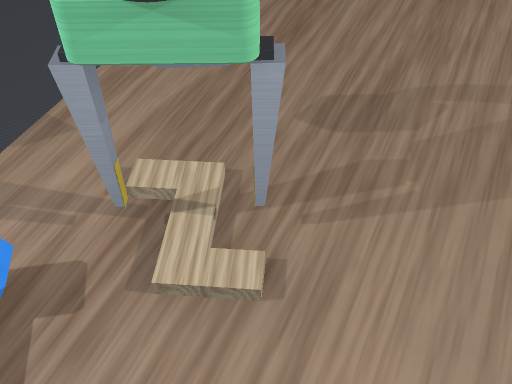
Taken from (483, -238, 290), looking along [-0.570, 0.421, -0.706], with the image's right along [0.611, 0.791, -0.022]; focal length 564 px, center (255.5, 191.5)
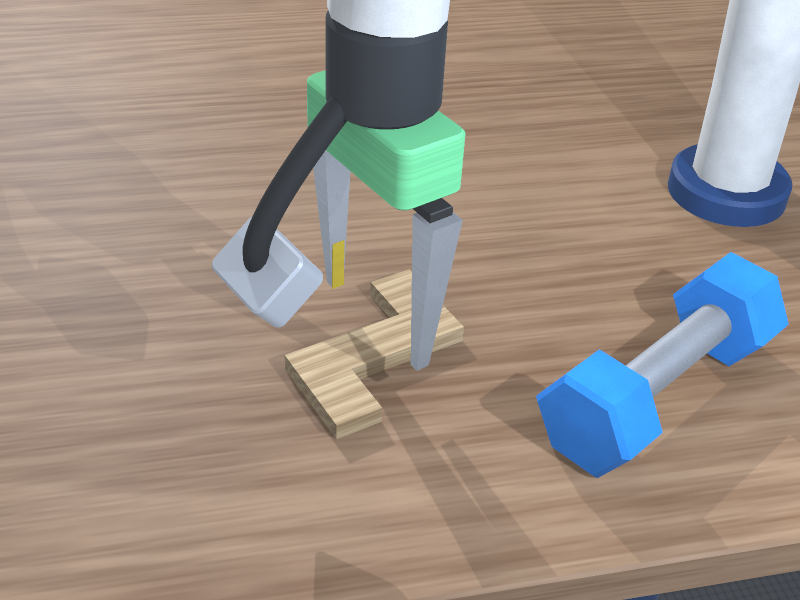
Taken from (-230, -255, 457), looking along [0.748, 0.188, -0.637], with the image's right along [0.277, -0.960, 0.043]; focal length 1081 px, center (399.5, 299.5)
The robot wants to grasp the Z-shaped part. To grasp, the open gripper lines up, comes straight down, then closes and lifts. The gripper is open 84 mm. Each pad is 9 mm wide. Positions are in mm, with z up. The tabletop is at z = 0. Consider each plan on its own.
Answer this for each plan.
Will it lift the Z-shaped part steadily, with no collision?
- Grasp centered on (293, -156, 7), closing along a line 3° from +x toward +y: No
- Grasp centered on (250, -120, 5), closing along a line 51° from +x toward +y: Yes
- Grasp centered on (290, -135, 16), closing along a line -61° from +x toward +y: No
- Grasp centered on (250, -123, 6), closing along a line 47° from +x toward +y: Yes
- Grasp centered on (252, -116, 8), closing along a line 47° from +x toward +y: Yes
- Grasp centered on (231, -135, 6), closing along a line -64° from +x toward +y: No
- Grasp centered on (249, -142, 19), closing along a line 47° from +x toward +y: No
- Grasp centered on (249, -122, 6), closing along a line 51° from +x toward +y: Yes
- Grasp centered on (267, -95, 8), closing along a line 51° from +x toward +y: No
